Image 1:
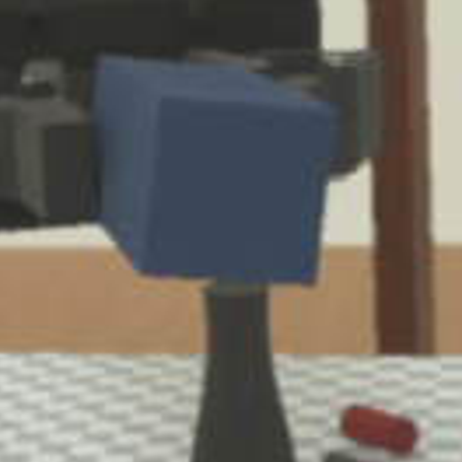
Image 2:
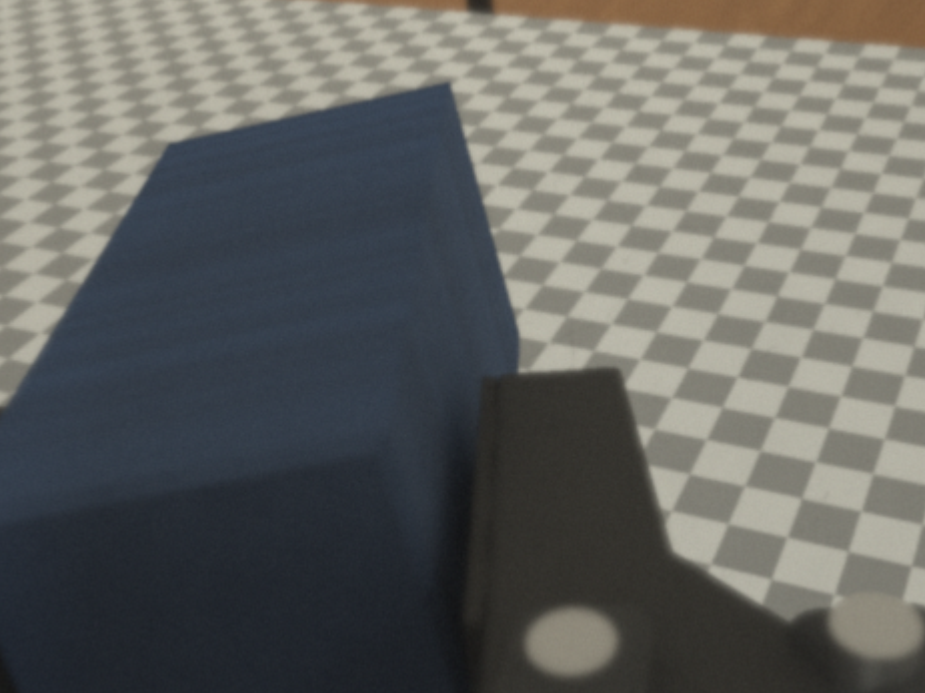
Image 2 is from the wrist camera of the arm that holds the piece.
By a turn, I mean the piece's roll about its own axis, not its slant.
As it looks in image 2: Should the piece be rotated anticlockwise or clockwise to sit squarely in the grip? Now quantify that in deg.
9° clockwise
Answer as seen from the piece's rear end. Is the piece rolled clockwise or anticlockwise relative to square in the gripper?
anticlockwise
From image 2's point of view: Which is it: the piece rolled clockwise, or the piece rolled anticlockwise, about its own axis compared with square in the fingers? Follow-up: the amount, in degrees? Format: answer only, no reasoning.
9° anticlockwise
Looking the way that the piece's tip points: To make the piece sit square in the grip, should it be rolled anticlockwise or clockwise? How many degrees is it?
9° clockwise
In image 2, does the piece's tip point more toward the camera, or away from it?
away
